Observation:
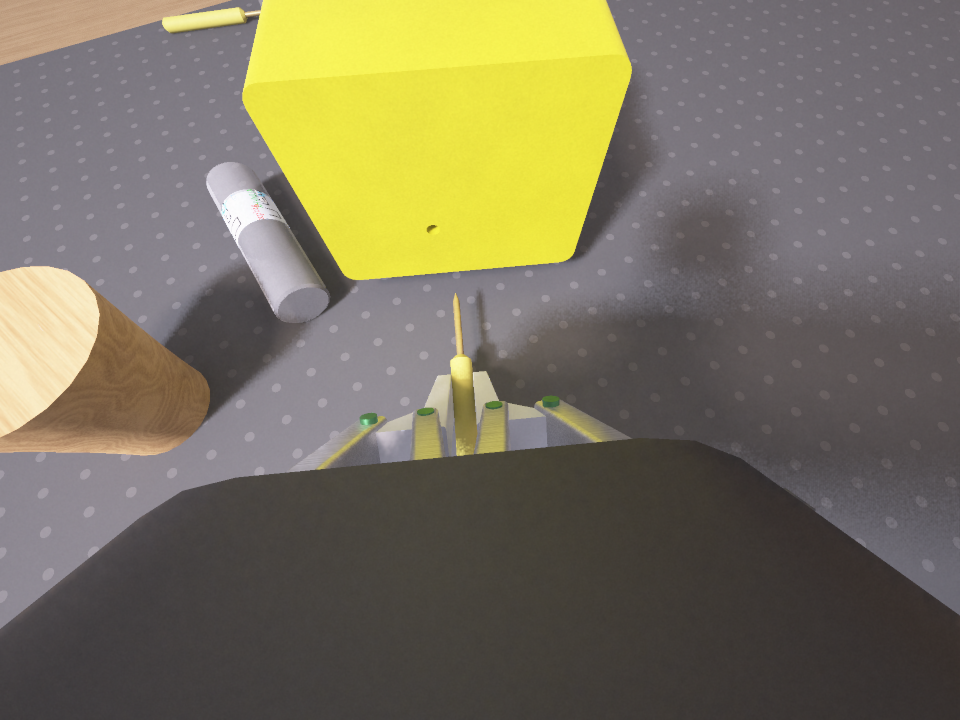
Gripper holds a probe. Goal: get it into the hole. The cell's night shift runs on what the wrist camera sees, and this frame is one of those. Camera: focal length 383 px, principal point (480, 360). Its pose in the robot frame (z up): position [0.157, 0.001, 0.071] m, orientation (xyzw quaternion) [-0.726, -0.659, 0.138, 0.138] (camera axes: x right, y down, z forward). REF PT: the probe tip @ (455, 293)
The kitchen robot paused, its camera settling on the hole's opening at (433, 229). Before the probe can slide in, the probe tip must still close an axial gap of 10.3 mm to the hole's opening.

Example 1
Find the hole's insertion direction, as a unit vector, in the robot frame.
[-1.00, 0.00, 0.00]
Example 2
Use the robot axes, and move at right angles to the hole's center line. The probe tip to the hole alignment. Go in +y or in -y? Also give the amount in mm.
-y, 5.2 mm
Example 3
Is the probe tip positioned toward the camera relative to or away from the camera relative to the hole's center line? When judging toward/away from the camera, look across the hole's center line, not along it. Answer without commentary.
away
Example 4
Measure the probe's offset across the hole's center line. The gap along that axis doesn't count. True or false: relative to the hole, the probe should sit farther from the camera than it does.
False
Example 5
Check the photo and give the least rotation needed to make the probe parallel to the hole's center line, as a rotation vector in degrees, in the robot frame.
[0, 0, 0]
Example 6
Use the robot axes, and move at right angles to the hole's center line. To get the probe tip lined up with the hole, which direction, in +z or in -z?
+z
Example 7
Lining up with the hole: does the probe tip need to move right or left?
left
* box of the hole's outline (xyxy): [426, 225, 440, 234]
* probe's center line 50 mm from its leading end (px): (465, 412)
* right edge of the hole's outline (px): (440, 229)
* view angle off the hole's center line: 48°
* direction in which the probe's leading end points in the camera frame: [-0.09, -0.92, 0.38]
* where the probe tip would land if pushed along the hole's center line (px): (453, 272)
